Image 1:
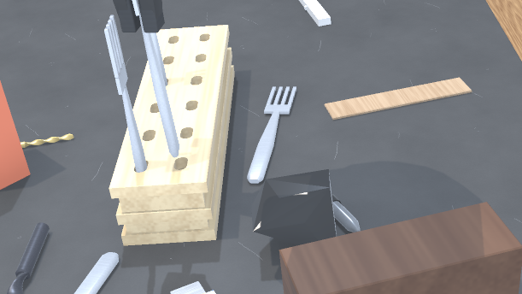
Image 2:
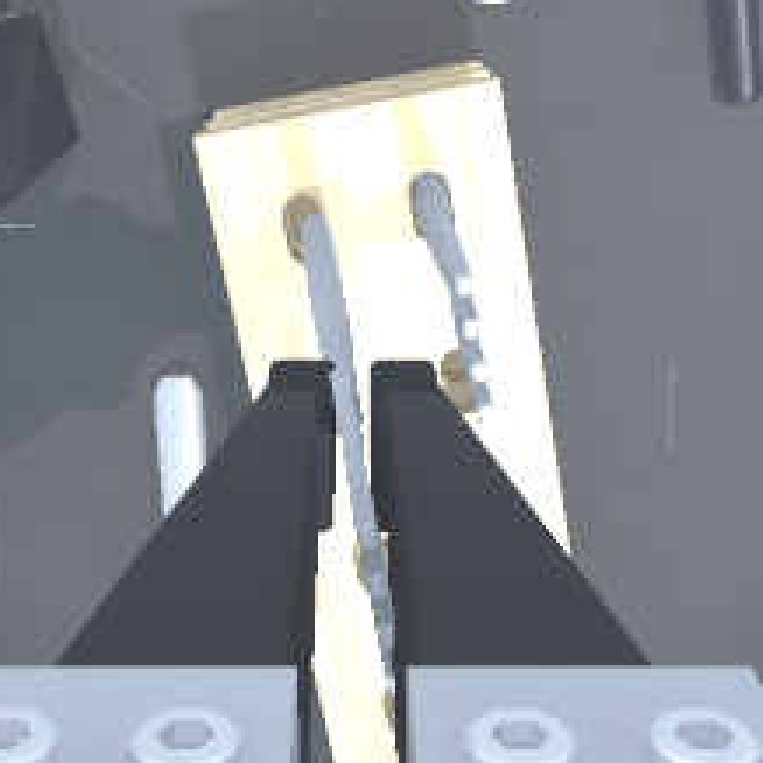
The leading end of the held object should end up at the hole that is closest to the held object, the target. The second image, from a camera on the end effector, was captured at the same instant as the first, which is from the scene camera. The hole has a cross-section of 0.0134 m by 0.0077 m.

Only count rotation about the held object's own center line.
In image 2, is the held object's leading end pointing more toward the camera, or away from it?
away
